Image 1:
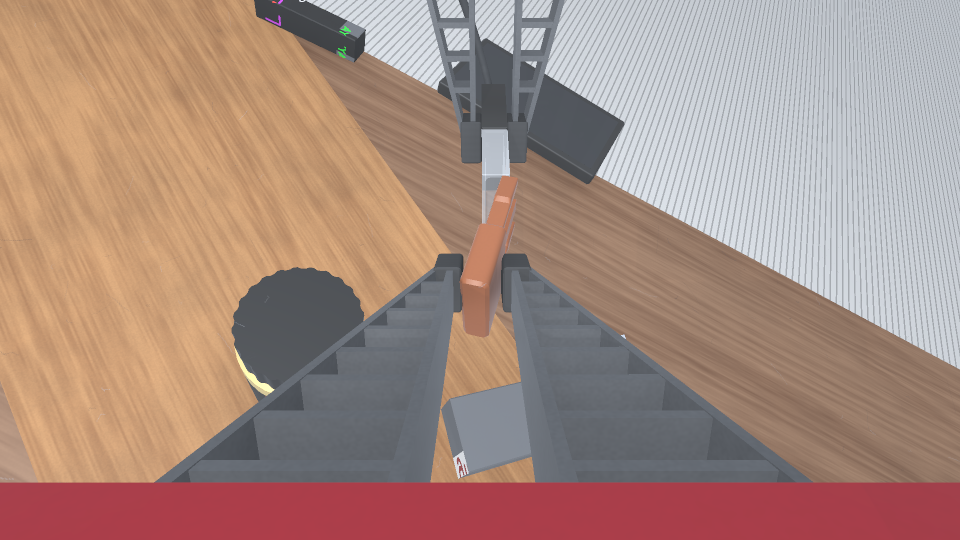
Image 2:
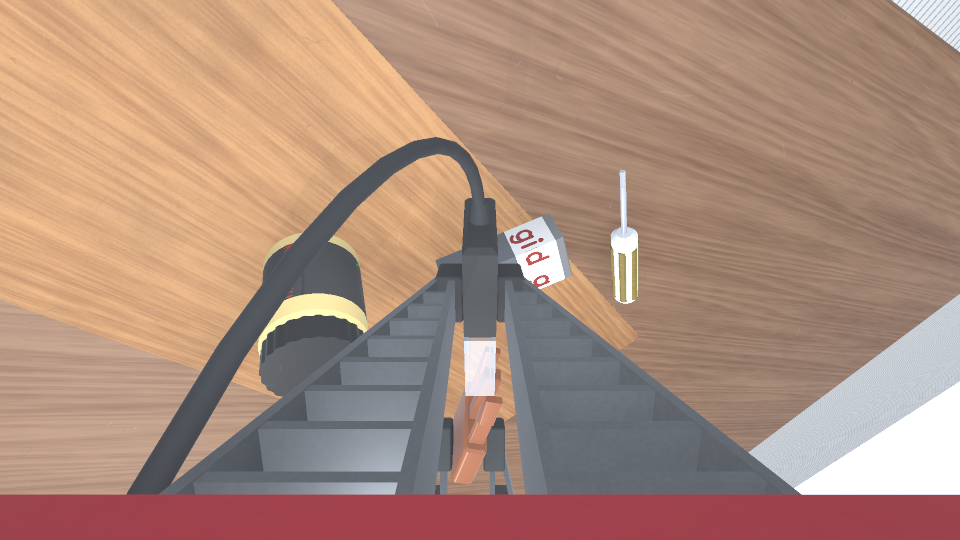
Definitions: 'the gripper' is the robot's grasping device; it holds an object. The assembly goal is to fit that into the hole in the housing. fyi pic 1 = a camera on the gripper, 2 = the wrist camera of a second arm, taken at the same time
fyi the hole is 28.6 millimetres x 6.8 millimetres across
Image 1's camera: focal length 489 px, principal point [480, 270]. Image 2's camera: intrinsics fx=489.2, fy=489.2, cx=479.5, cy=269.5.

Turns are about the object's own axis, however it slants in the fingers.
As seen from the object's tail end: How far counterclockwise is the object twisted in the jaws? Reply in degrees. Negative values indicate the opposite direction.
0
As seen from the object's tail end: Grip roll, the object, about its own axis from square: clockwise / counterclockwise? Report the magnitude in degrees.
0°
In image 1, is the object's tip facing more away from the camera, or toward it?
away
